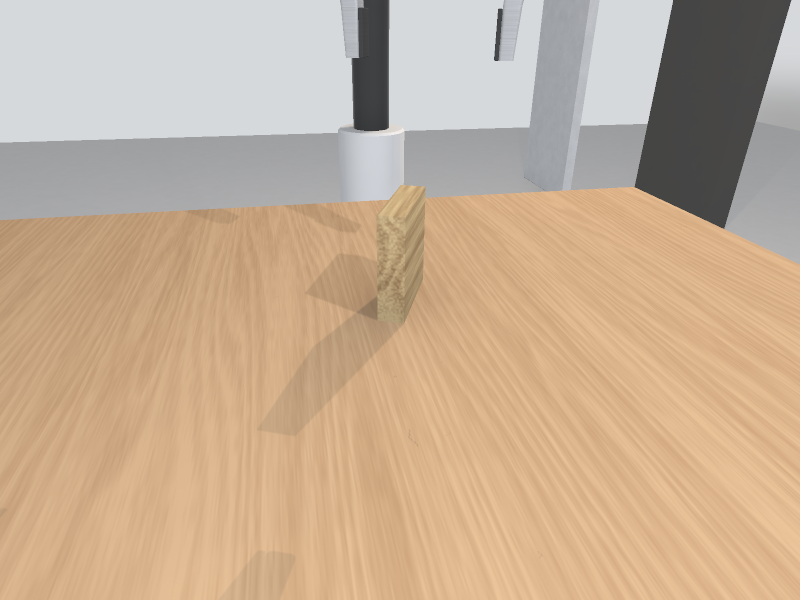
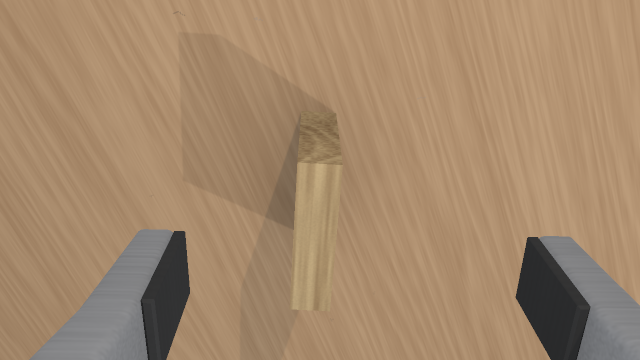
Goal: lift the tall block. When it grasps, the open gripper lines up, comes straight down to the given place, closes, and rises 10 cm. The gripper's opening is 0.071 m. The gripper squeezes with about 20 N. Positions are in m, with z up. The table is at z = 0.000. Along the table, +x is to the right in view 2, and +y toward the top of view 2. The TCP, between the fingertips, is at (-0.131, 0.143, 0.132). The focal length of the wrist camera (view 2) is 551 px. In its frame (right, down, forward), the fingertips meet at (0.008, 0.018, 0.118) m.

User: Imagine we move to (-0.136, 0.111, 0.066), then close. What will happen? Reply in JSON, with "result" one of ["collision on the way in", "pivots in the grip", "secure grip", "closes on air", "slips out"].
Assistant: {"result": "closes on air"}

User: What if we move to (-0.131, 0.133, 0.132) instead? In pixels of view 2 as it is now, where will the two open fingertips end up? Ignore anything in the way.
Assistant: (192, 301) and (514, 305)

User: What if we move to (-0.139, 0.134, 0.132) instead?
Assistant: (153, 298) and (476, 303)
